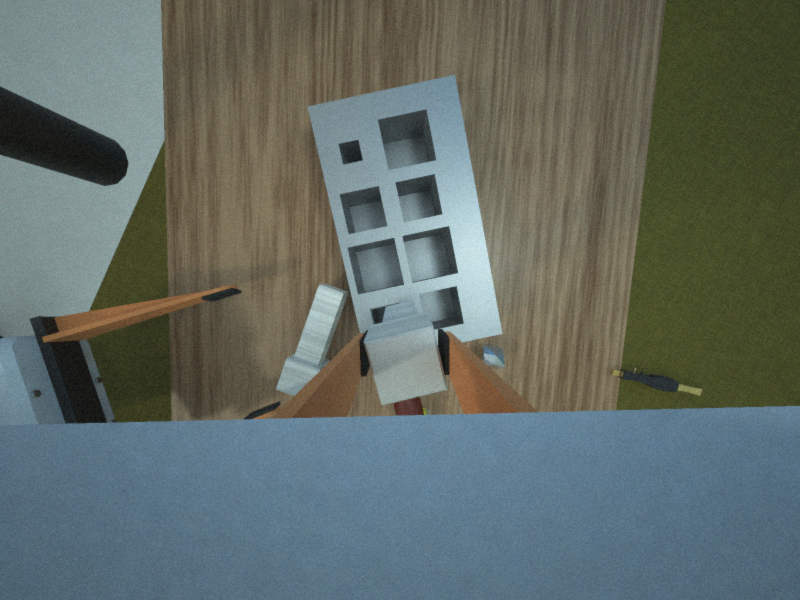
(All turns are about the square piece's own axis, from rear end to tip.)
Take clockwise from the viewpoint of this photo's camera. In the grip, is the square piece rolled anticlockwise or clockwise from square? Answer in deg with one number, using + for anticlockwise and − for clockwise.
13
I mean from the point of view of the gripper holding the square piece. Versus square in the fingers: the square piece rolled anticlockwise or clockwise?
anticlockwise
